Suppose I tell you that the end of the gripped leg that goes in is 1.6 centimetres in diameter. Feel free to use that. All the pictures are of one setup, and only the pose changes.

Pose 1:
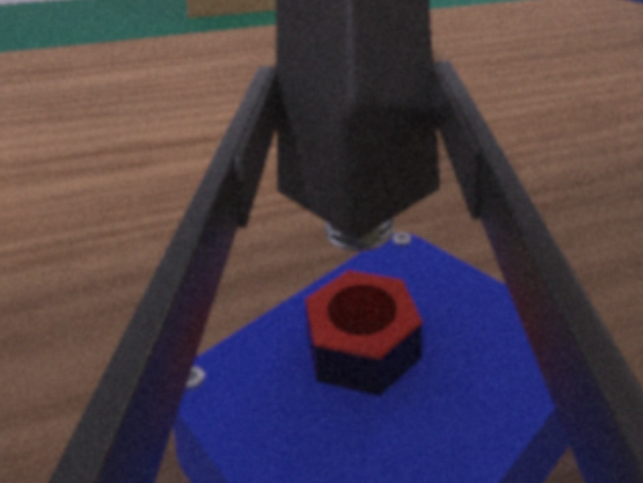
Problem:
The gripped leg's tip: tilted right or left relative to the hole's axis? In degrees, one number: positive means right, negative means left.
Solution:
0

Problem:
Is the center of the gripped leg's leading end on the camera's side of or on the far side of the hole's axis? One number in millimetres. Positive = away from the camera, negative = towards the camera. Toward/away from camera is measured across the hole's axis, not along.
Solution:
0

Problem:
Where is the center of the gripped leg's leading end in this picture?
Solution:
(359, 231)

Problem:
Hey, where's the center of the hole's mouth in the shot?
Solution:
(361, 308)

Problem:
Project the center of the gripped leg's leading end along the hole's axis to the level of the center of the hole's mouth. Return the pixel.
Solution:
(361, 308)

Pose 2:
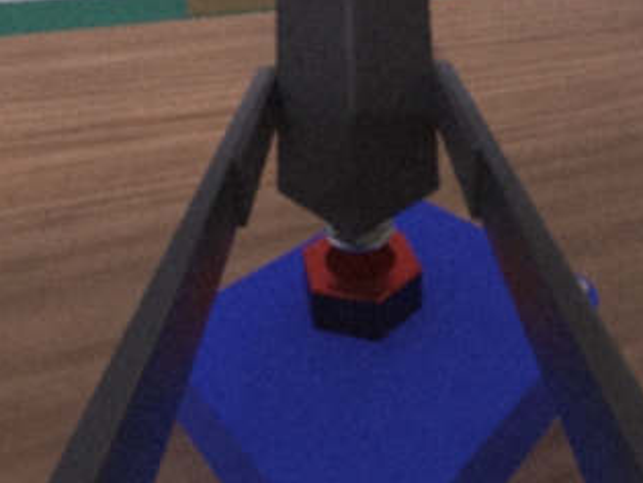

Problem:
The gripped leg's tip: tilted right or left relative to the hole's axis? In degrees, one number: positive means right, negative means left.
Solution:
0

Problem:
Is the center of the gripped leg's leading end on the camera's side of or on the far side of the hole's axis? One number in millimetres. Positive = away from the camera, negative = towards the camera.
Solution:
0

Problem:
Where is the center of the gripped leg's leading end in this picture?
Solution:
(359, 231)

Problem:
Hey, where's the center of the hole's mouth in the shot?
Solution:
(360, 257)

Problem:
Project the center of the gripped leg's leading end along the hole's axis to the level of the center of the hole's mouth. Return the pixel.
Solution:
(360, 257)

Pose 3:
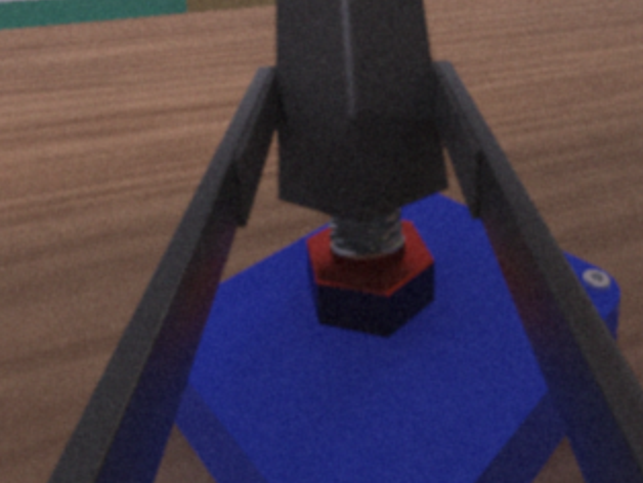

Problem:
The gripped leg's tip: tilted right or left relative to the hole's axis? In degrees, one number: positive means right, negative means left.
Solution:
3

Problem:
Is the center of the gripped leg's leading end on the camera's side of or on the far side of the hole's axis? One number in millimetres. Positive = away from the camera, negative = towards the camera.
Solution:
-2

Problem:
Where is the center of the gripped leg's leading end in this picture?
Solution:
(366, 244)

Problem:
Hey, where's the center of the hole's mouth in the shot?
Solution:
(368, 248)

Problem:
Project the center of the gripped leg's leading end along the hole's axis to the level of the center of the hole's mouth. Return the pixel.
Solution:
(367, 253)

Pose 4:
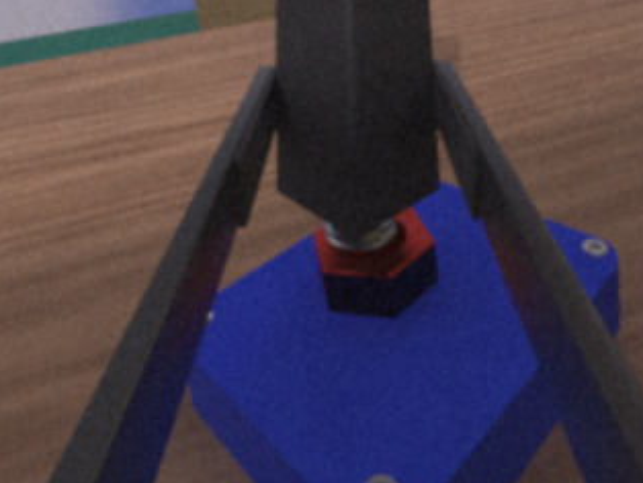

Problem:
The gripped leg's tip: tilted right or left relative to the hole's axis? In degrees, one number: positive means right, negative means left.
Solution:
-5

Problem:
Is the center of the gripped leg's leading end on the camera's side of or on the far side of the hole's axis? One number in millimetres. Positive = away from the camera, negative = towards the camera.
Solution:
1

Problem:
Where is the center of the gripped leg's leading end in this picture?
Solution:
(359, 231)

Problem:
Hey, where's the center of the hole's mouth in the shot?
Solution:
(371, 236)

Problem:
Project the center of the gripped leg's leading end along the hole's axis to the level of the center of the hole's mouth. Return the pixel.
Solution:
(359, 234)

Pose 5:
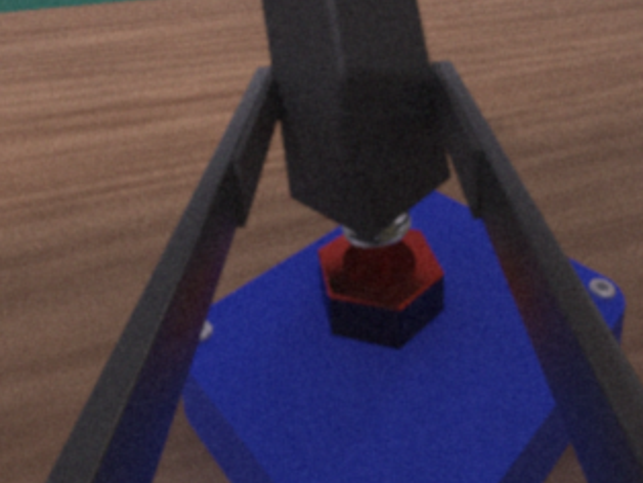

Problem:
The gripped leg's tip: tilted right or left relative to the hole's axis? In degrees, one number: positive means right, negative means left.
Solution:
7

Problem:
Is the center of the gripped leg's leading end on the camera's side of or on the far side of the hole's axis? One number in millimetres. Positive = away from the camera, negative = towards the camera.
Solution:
6

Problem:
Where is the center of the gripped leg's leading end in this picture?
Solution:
(377, 227)

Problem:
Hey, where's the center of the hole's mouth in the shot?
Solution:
(378, 259)

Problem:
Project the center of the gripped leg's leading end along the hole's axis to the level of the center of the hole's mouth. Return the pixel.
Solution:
(377, 241)

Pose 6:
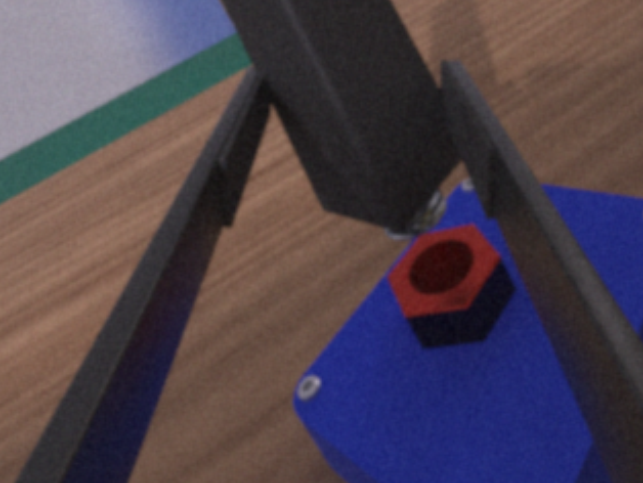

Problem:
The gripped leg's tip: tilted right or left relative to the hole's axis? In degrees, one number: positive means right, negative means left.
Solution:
0

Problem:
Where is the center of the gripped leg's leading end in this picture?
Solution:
(415, 216)

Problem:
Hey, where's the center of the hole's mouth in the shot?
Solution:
(440, 265)

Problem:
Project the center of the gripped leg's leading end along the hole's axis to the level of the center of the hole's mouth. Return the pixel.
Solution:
(441, 265)

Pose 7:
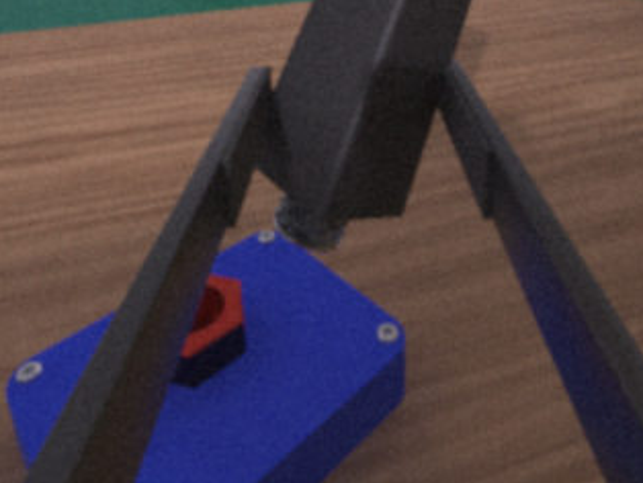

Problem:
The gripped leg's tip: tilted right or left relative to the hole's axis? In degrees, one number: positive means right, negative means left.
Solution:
-25

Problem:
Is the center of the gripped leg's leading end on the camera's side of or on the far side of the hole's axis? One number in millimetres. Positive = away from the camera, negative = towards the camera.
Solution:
-22

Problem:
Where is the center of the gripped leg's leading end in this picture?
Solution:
(305, 233)

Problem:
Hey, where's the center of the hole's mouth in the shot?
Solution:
(192, 308)

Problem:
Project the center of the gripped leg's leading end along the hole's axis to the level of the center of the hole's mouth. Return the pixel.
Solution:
(312, 352)

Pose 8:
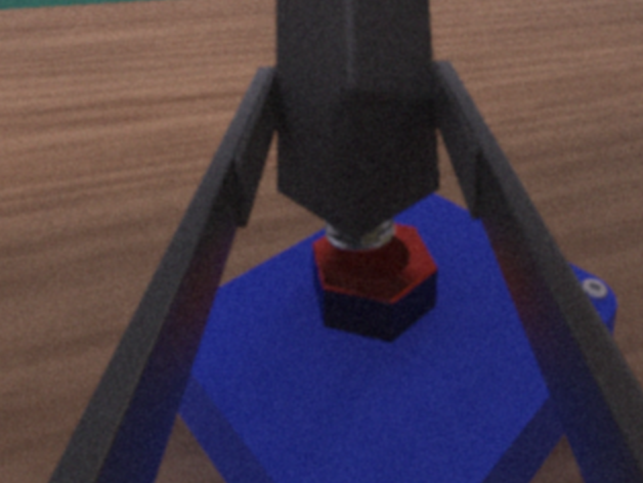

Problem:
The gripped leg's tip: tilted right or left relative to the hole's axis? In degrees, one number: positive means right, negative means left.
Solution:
2

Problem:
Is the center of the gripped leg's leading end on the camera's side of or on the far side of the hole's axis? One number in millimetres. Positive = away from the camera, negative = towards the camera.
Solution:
4

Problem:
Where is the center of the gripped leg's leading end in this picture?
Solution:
(359, 231)

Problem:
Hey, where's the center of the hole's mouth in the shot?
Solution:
(373, 253)

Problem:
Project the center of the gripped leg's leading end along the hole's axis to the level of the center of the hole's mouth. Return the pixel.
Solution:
(359, 242)
